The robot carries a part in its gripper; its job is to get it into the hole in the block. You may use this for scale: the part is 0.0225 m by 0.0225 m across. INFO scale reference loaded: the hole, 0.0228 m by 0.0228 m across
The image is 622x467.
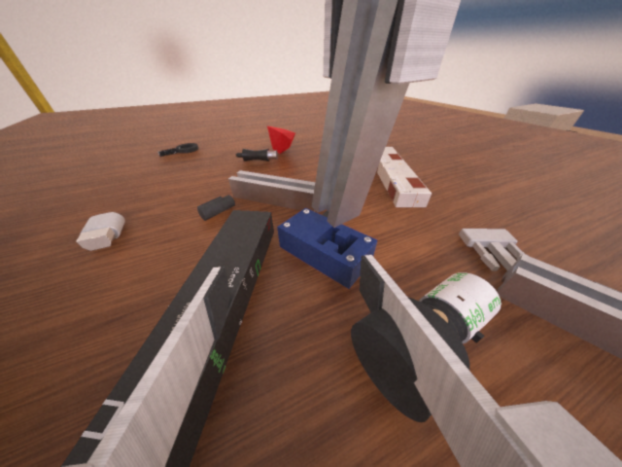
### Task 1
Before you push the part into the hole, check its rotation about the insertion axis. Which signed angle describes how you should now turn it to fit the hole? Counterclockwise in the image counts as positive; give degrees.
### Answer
+13°
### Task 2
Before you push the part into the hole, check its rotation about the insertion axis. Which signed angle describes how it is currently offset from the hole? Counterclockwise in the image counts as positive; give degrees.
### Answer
-13°
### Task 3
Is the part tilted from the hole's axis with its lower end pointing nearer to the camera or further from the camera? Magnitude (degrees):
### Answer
further, 6°
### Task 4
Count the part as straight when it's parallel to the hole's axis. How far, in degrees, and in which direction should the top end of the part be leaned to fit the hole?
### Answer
8° to the left
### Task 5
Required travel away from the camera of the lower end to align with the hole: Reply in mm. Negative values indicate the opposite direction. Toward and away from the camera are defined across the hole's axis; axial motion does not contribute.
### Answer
-0.3
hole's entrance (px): (336, 239)
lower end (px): (335, 211)
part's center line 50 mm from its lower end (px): (356, 131)
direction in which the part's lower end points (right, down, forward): [-0.11, 0.68, 0.73]
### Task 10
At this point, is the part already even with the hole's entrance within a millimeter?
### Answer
no
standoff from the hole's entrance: 24.1 mm
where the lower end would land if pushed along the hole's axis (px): (333, 238)
